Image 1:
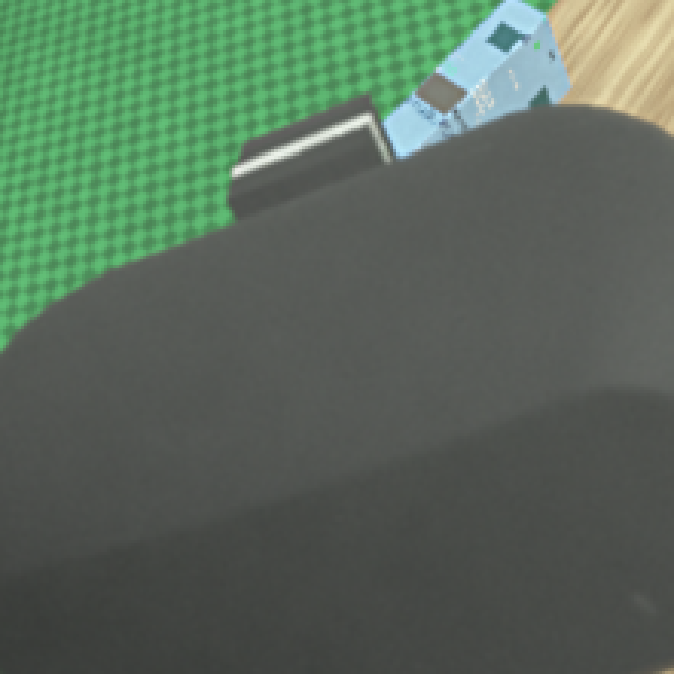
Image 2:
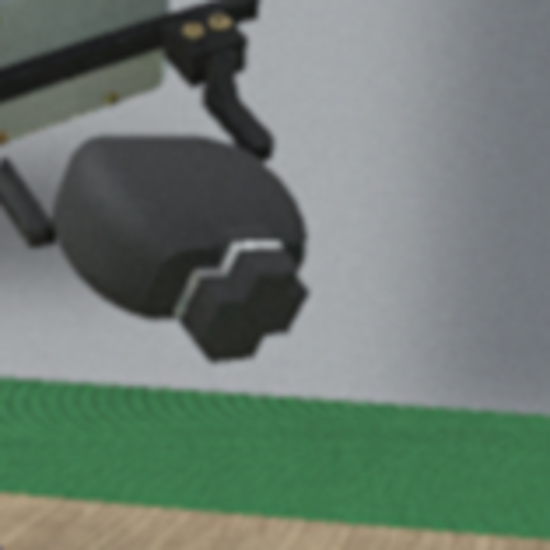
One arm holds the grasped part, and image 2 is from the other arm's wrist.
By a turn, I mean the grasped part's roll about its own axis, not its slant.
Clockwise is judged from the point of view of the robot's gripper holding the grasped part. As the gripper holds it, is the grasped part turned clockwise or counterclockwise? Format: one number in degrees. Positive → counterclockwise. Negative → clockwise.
+23
